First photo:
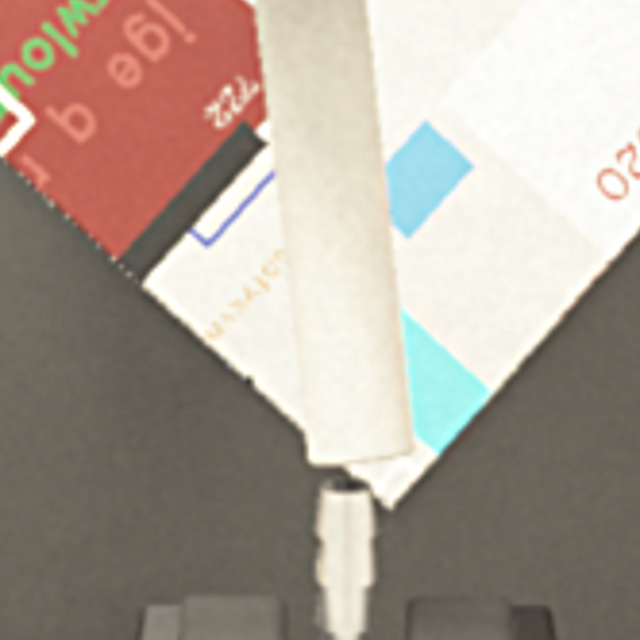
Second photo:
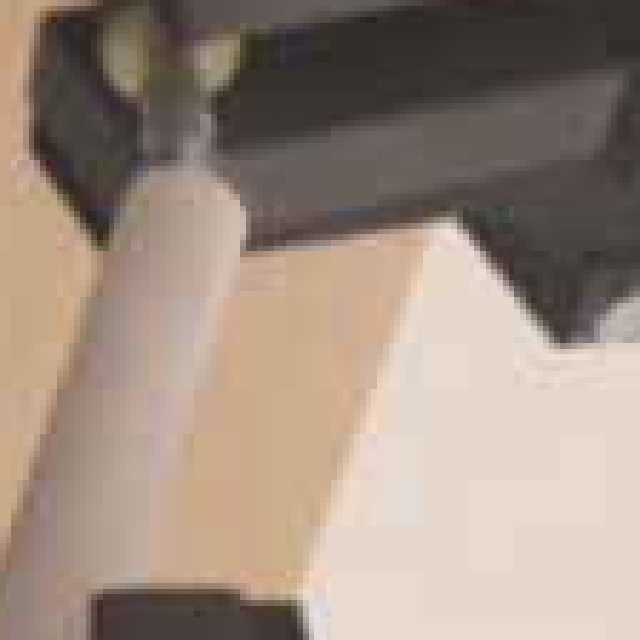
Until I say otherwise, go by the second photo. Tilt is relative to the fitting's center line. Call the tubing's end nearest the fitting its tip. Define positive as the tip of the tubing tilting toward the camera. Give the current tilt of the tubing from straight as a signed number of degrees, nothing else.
3

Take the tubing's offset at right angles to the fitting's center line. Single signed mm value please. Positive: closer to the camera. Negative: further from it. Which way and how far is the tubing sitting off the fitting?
1.1

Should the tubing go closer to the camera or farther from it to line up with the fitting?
Farther

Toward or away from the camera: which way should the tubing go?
Away from the camera

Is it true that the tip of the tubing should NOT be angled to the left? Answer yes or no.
no
